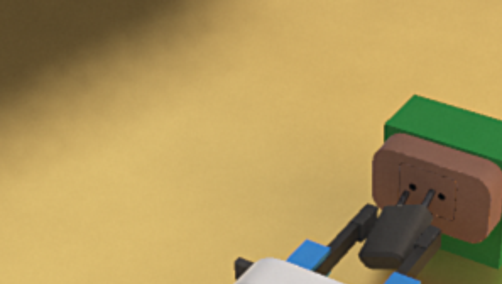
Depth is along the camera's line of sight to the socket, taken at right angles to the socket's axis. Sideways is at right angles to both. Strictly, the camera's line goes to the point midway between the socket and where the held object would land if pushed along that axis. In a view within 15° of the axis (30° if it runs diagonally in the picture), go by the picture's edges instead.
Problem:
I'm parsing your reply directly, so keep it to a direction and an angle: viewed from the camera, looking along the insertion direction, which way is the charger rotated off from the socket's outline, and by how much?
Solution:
counterclockwise 26°
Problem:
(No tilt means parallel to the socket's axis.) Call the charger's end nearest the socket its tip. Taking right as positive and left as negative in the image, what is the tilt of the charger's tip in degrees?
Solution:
-12°
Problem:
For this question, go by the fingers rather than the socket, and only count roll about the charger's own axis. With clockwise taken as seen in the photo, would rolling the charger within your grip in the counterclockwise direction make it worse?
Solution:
Yes
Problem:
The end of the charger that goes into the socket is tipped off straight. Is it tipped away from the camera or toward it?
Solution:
toward
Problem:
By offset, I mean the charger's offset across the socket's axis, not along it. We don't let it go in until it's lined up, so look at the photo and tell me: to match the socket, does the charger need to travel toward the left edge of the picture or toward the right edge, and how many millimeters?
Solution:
Toward the right edge, 3.4 mm
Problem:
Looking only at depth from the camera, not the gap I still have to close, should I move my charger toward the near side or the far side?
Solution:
Toward the near side.
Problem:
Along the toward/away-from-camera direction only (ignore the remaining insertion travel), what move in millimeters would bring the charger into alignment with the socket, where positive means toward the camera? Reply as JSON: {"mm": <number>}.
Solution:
{"mm": 2.3}
